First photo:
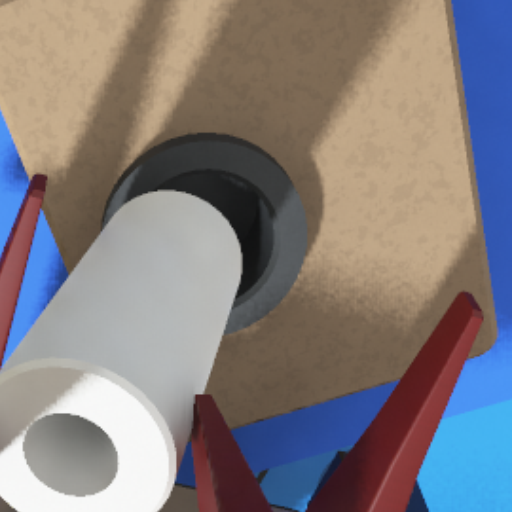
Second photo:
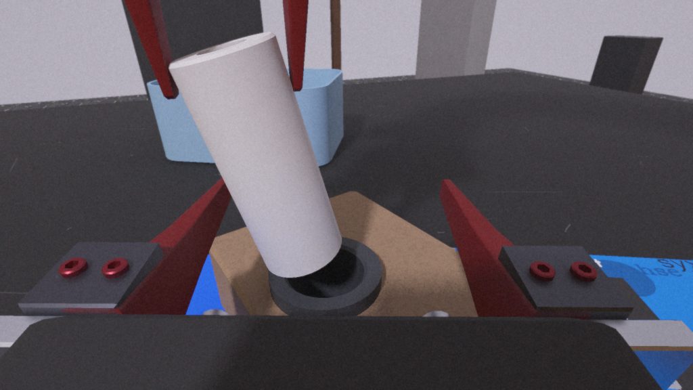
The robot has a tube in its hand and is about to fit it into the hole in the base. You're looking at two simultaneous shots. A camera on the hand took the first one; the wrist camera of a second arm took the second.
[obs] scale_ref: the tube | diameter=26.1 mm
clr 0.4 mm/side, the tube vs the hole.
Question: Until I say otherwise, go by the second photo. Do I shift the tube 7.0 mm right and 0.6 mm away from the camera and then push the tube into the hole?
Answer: Not yet. Swing the tube's back end 14° right and 2° away from the camera, pivoting on its tip. Then make that move, and push it straight in.
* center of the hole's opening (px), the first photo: [203, 245]
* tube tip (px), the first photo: [169, 262]
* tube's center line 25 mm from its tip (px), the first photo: [139, 321]
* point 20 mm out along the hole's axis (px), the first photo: [213, 288]
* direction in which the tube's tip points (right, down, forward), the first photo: [0.24, -0.53, 0.81]
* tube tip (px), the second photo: [303, 248]
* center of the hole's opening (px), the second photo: [325, 267]
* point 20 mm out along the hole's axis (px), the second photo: [323, 218]
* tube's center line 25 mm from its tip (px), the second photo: [277, 184]
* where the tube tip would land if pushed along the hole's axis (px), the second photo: [305, 270]
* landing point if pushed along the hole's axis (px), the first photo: [167, 243]

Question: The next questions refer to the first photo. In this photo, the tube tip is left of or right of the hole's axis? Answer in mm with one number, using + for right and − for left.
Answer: -6.7

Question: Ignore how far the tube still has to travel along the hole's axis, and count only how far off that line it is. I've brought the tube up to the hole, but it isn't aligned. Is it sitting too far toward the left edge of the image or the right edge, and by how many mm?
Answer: The left edge, 6.7 mm
